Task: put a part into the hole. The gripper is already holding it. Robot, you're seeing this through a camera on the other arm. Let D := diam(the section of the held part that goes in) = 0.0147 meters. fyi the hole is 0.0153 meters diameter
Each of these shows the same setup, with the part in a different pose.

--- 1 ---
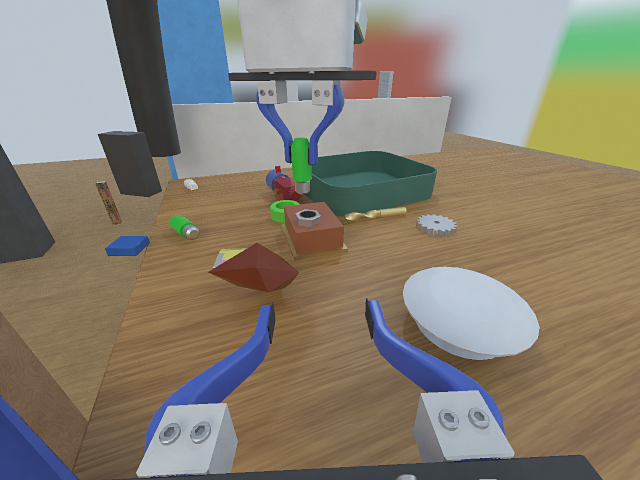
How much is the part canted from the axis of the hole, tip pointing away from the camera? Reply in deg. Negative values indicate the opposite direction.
0

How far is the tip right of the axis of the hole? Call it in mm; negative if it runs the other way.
-4.4

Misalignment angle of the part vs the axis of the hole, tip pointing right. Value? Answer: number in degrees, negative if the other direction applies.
0
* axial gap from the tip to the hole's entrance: 23.4 mm

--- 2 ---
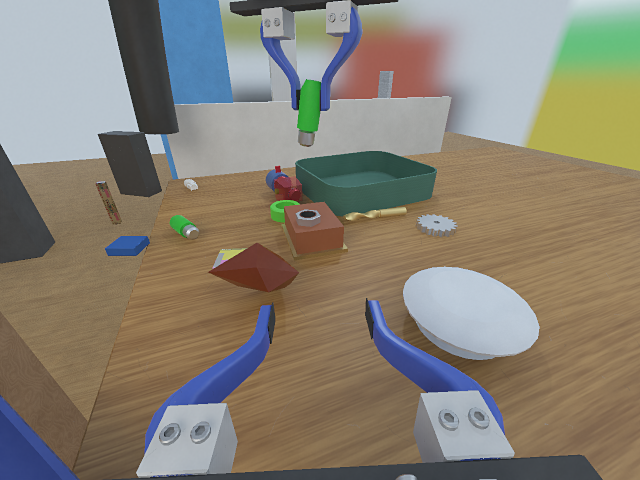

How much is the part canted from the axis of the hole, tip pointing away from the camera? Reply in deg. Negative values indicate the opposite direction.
4

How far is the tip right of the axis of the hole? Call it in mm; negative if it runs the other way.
-0.4

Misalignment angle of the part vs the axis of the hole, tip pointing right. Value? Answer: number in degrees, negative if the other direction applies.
-9
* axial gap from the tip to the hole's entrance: 69.1 mm

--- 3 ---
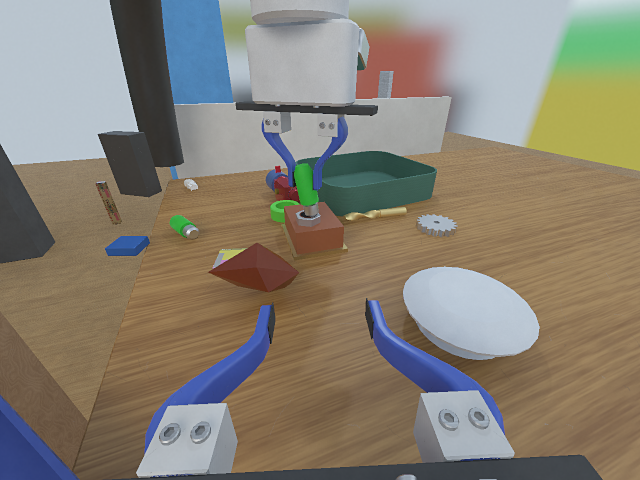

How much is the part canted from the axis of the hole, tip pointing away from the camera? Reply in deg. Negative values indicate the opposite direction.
-2

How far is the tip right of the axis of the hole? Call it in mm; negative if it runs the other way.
4.6

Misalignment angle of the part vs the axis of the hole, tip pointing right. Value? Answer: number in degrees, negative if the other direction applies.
10
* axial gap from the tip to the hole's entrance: 1.1 mm

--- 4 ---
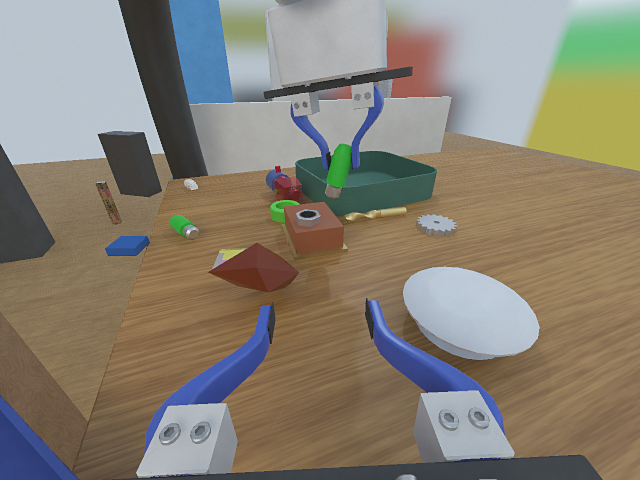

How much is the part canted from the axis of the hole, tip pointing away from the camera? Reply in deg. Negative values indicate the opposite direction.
2

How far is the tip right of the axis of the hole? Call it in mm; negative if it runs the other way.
24.1

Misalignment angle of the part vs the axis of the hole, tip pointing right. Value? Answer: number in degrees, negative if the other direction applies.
-14
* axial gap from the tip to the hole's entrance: 19.0 mm

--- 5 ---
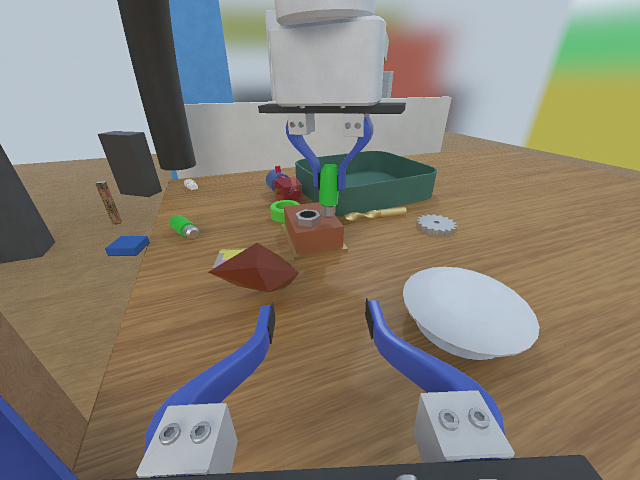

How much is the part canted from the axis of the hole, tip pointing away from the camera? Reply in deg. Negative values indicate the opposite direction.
-2

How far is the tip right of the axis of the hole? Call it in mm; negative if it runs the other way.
20.1

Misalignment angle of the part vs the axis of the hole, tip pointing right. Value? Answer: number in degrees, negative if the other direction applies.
-3
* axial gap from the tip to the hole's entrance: 0.6 mm

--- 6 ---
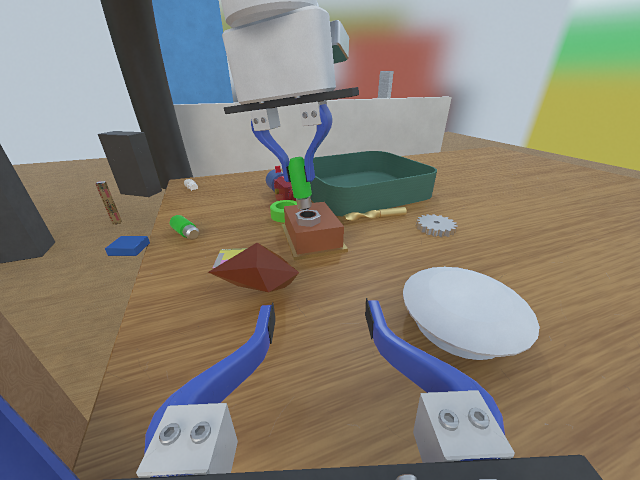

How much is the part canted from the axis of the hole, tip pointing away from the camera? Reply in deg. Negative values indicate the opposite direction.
-3

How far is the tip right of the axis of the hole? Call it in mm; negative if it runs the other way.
-2.9

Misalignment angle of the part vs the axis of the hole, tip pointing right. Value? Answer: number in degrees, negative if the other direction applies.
7
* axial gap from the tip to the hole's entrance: 5.6 mm

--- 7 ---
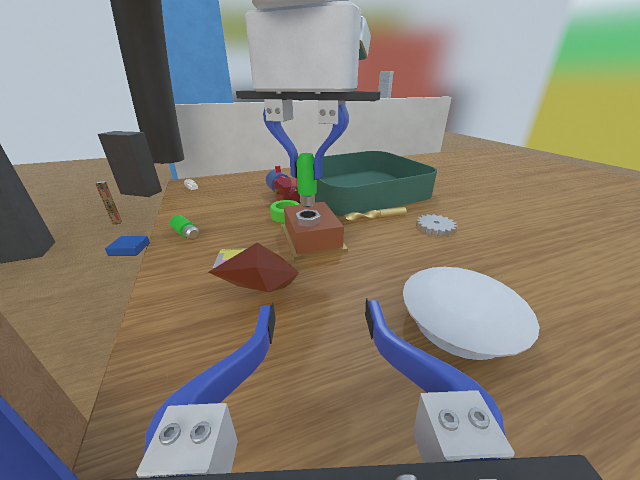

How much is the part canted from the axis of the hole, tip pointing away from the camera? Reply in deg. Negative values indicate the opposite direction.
0

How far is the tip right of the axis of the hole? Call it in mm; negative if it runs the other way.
0.0

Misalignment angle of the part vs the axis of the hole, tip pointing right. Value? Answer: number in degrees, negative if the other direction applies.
0
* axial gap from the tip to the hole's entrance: 9.9 mm

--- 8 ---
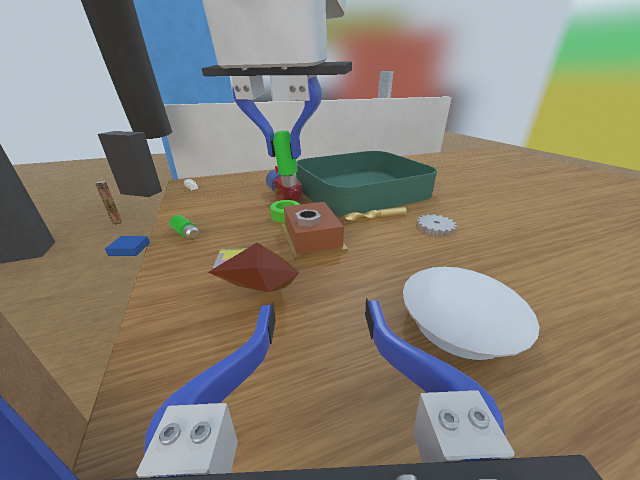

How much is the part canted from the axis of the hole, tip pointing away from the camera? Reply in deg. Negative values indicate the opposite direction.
1

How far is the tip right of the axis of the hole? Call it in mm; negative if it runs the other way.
-16.5

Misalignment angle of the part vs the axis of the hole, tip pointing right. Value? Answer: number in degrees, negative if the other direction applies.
5
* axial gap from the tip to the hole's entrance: 29.0 mm
